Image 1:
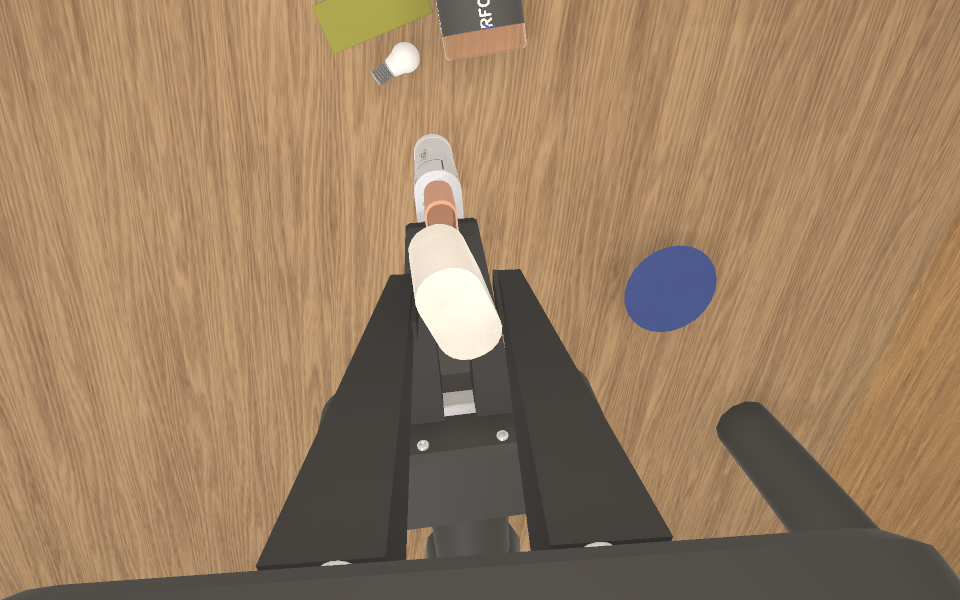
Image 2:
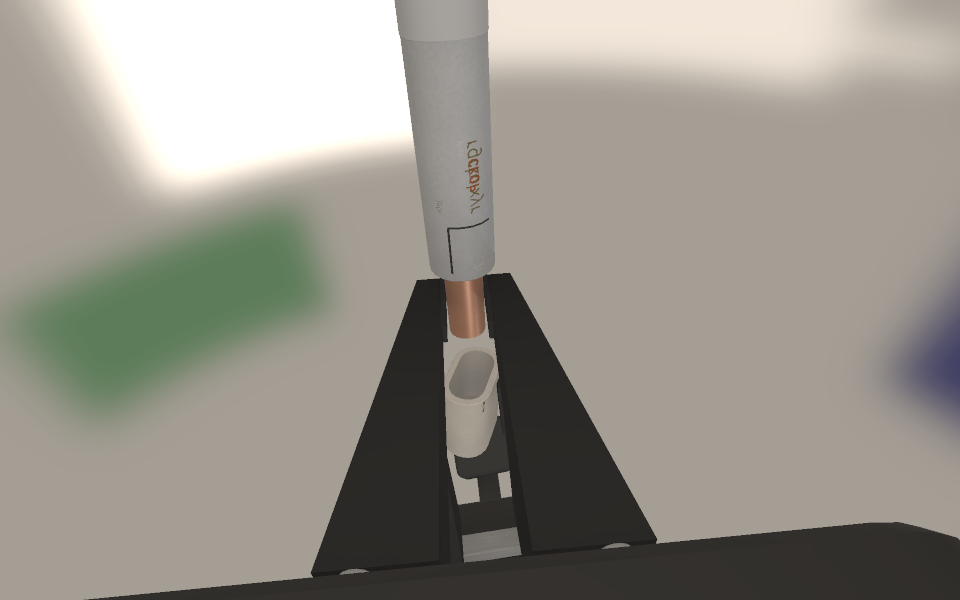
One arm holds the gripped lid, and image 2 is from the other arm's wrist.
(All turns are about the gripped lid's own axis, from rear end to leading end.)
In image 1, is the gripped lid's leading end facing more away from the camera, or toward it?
Away
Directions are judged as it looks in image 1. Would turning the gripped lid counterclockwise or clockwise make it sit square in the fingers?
Clockwise
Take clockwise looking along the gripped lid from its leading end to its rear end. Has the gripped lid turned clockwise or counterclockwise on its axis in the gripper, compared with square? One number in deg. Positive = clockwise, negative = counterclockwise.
23
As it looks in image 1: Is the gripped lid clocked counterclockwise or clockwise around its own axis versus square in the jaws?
Counterclockwise
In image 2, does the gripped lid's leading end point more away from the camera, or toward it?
Toward
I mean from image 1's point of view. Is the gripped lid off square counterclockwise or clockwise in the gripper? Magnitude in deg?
23° counterclockwise
